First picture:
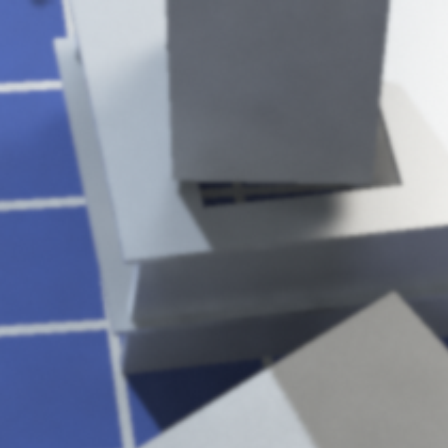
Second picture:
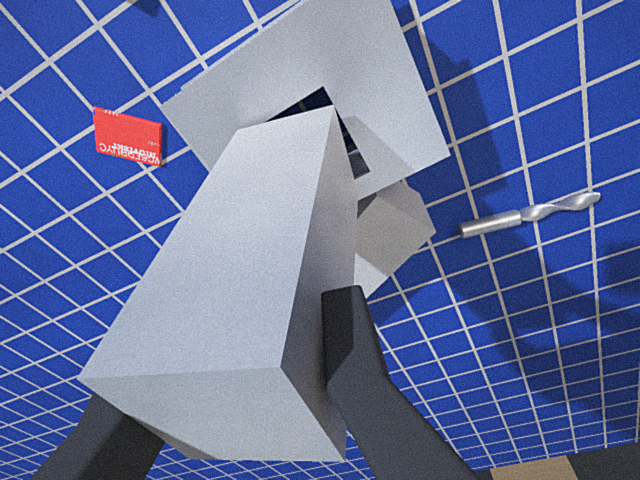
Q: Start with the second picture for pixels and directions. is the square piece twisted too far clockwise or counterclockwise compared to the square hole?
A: clockwise
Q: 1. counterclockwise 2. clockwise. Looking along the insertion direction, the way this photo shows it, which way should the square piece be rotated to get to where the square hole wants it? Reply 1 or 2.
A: 1
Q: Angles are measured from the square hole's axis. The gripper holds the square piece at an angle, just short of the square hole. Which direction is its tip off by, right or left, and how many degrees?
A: Right, 6 degrees
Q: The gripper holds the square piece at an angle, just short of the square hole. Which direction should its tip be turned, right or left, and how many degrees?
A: Left, 6 degrees
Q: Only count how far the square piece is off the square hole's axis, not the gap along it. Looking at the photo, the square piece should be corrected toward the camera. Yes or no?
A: Yes
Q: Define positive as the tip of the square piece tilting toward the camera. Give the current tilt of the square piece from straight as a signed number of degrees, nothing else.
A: 4
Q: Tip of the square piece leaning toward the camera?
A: Yes
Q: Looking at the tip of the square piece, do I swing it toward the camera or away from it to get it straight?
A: Away
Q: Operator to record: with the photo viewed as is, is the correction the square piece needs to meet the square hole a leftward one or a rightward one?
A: Rightward
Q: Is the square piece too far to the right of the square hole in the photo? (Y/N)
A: N
